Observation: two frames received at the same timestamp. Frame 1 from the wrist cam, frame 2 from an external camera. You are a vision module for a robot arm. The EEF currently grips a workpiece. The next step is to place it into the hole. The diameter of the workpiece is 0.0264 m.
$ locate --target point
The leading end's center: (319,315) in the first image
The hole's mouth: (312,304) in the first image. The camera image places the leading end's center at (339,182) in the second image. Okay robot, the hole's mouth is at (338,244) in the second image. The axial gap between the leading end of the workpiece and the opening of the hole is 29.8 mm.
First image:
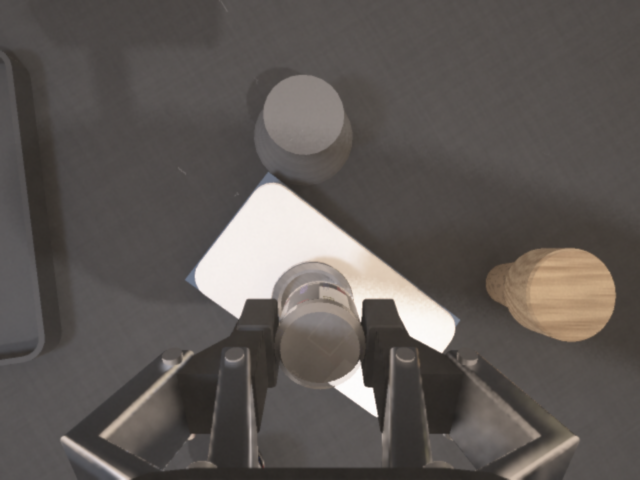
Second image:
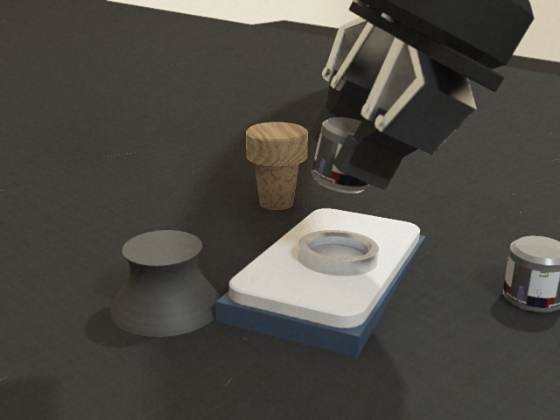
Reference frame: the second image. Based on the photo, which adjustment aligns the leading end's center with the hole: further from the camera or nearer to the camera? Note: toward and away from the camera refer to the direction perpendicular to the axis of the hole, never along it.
further
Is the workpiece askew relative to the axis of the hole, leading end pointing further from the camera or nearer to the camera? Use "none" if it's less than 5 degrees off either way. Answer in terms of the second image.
none
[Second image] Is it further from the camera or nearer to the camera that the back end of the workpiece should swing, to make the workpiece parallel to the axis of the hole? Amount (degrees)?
further, 3 degrees
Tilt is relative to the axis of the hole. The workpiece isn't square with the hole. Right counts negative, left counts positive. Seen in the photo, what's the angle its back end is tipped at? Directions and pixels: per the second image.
-9°
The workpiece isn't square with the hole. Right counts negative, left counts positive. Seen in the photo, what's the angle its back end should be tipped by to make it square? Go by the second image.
9°
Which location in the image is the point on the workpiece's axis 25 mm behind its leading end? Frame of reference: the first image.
(319,346)
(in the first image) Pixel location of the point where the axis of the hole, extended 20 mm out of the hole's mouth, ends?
(317,314)
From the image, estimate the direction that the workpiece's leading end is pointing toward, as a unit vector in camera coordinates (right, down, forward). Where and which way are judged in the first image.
[0.00, -0.15, 0.99]
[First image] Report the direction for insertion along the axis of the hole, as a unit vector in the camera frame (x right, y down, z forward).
[-0.11, -0.02, 0.99]
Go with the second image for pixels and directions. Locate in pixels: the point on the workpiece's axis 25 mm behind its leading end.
(352,129)
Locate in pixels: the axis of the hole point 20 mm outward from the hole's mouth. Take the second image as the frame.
(341,203)
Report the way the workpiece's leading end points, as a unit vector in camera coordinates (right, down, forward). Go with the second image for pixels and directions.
[-0.19, 0.90, 0.40]
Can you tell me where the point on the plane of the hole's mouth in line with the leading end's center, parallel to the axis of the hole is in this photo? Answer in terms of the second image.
(334,244)
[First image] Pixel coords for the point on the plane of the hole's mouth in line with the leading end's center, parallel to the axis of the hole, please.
(312,299)
